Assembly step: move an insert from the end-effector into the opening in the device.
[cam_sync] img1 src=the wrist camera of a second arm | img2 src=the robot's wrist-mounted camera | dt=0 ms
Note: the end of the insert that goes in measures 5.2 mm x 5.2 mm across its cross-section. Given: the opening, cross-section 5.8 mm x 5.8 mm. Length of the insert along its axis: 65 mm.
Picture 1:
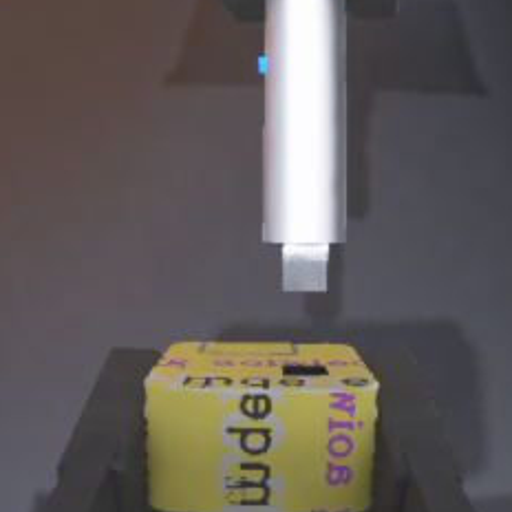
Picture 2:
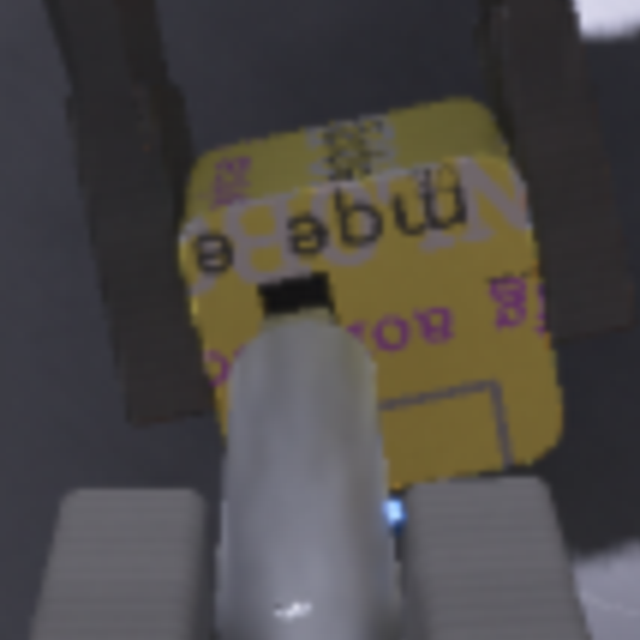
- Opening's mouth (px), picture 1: (304, 370)
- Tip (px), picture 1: (303, 289)
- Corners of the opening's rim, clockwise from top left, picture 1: (281, 365), (325, 365), (329, 375), (282, 375)
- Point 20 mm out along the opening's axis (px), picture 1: (307, 214)
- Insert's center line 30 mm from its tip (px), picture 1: (305, 50)
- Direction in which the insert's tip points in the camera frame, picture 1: [-0.01, 1.00, -0.06]
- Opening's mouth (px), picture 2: (298, 310)
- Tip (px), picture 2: (301, 343)
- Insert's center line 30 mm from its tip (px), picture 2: (306, 551)
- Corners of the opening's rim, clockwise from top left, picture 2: (255, 284), (327, 270), (341, 335), (270, 349)
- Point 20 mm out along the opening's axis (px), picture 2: (301, 422)
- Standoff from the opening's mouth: 10.7 mm
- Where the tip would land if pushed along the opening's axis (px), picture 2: (299, 288)
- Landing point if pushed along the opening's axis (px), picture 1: (302, 373)
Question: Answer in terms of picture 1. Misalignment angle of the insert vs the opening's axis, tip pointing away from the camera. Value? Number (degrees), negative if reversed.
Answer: 0
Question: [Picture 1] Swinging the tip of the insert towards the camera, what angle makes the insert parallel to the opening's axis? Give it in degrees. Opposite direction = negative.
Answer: 0
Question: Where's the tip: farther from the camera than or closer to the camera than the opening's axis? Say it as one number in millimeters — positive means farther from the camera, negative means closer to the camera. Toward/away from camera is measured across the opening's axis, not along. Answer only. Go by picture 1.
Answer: -1.9
